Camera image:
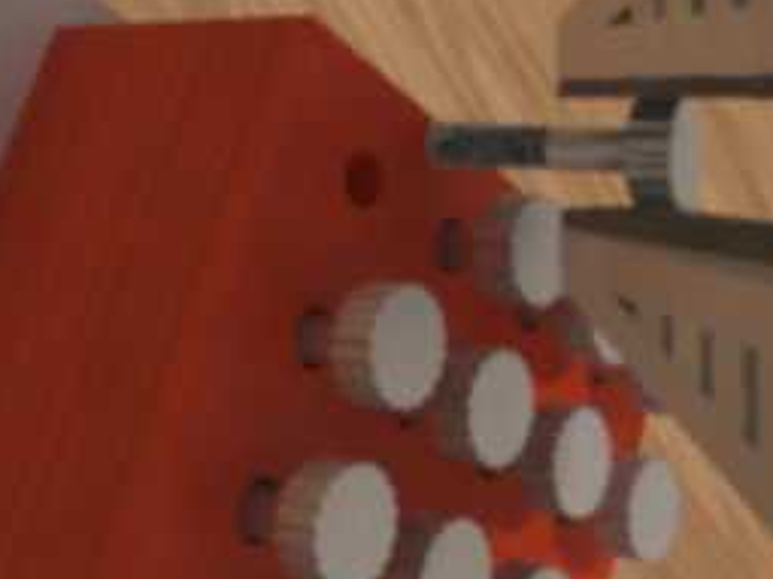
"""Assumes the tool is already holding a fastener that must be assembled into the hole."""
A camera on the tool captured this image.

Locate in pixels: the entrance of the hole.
[364, 178]
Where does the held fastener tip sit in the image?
[435, 142]
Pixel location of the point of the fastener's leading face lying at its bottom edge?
[434, 165]
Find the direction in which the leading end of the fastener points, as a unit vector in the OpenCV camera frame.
[-0.91, 0.00, 0.42]
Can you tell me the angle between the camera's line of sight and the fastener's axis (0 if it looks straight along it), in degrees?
65°
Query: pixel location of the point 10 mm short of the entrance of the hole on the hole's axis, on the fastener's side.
[495, 182]
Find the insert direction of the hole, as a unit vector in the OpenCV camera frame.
[-0.80, 0.05, 0.60]
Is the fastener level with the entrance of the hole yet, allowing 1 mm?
yes
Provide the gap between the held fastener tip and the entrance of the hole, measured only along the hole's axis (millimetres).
0.4 mm
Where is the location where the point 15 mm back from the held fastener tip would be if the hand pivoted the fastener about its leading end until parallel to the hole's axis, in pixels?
[633, 144]
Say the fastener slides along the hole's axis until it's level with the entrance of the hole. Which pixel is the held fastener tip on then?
[430, 142]
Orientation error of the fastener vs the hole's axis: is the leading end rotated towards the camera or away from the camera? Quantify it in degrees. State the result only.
towards, 12°
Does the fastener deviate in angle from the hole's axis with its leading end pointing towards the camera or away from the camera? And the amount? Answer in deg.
towards, 12°
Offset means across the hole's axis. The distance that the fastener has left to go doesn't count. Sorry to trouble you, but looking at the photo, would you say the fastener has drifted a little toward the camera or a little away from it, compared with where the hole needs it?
away
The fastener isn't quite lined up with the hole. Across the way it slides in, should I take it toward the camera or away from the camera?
toward
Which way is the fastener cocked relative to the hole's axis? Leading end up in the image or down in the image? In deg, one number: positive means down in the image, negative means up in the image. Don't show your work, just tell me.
-1
